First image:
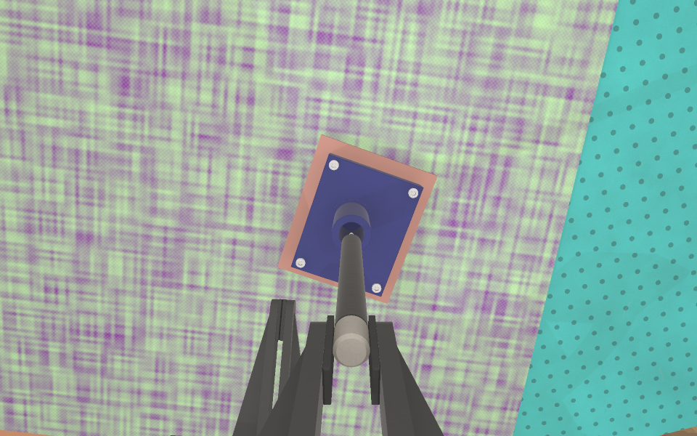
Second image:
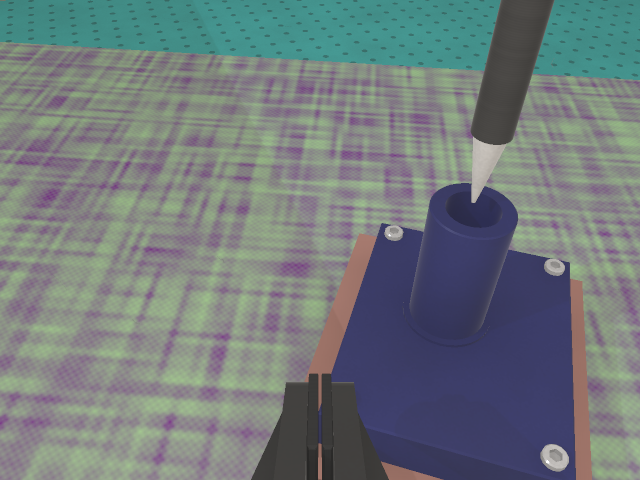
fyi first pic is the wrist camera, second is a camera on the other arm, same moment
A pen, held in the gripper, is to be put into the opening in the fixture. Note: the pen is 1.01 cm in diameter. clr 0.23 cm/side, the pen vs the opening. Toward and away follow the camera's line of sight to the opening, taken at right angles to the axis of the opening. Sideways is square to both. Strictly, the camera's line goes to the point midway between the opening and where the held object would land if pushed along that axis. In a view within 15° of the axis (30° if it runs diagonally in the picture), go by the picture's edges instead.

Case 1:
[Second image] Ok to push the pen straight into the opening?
Yes. It's lined up and straight, so slide it straight in.

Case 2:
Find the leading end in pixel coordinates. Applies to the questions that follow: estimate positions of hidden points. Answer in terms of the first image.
[351, 233]

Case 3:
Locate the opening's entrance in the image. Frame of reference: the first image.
[351, 234]

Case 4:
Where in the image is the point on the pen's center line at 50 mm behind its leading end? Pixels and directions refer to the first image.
[351, 261]

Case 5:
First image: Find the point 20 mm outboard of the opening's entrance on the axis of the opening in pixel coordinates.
[351, 244]

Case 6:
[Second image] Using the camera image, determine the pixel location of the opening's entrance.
[473, 208]

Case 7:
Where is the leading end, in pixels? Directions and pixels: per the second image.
[473, 201]

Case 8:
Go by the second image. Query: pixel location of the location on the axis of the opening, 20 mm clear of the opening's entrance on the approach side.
[490, 144]

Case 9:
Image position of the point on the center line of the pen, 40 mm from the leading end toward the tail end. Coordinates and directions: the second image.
[511, 58]

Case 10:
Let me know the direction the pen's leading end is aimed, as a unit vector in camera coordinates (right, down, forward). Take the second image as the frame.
[-0.02, 0.73, 0.69]

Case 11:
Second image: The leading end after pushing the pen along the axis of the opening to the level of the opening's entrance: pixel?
[472, 206]

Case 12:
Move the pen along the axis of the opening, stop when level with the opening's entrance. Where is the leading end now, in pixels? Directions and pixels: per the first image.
[351, 232]
